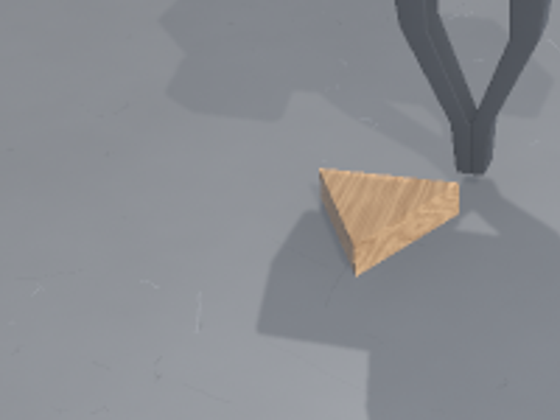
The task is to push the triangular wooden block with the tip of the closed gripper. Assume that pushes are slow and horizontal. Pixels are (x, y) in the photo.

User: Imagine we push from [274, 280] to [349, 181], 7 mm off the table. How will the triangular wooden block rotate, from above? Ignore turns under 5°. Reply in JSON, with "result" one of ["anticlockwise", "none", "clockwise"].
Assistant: {"result": "clockwise"}
